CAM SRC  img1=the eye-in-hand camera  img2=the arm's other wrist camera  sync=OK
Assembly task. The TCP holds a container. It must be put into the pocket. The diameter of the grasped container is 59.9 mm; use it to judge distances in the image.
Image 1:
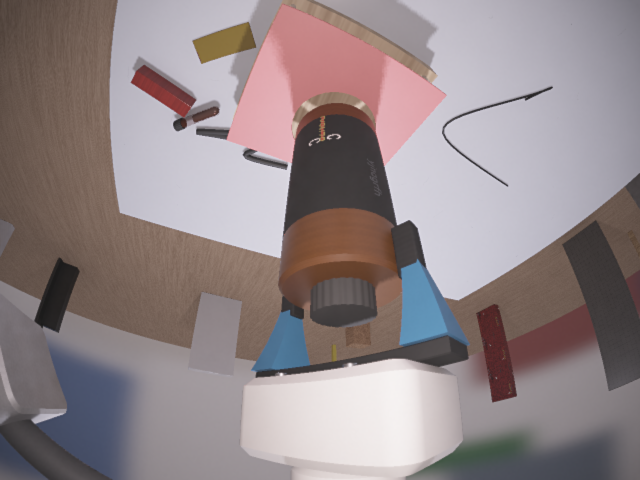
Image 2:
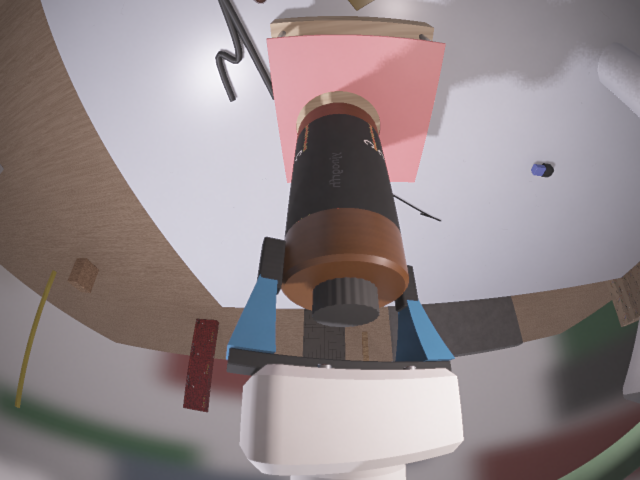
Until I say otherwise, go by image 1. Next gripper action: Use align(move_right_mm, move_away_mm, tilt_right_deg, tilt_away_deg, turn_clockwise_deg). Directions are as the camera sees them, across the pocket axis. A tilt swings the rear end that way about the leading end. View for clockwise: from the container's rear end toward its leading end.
align(-1.3, -1.7, 0, 0, 0)
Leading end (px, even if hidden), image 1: (335, 136)
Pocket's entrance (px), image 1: (333, 129)
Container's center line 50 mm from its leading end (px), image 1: (338, 180)
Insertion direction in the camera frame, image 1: [0.00, -0.81, 0.59]
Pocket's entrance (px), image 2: (338, 128)
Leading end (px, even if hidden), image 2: (337, 136)
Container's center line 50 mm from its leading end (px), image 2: (340, 180)
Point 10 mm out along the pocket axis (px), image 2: (338, 135)
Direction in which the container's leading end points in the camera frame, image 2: [0.00, -0.81, 0.58]
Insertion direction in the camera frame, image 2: [0.00, -0.81, 0.59]
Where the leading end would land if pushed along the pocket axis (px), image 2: (337, 130)
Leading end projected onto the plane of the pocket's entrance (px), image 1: (335, 131)

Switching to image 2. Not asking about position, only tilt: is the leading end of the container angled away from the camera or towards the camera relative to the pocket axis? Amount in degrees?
0 degrees
